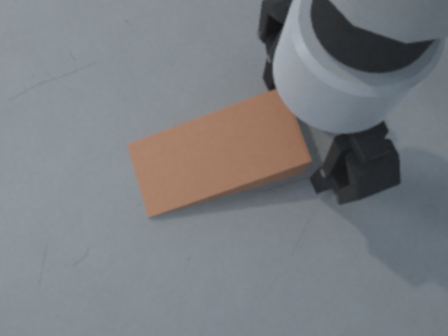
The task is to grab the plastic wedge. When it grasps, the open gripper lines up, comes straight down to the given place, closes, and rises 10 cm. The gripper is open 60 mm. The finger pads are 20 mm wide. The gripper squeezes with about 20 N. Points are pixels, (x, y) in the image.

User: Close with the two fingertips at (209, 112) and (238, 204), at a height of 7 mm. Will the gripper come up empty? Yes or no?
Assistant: No
